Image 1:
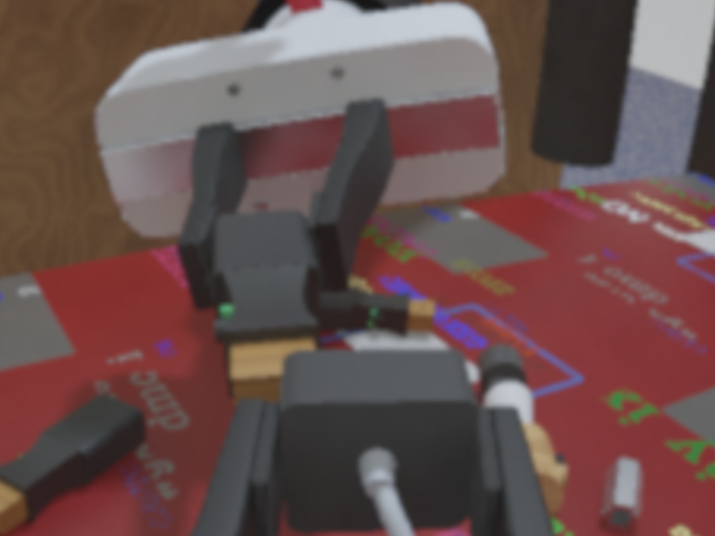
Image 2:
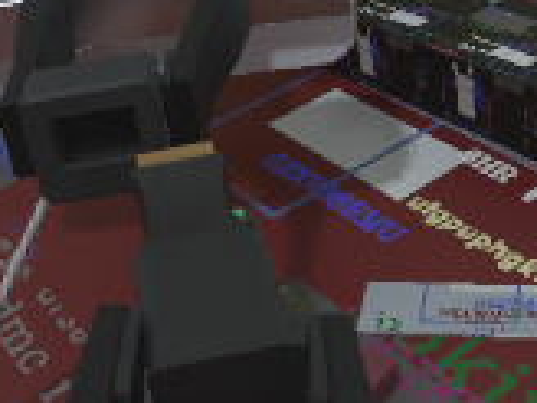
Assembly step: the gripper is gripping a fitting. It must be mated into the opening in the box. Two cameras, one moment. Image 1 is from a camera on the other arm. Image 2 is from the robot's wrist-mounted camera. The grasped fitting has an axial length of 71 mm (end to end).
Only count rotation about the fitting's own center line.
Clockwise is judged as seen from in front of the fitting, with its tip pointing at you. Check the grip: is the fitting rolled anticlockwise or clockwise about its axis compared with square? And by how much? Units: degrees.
9° clockwise
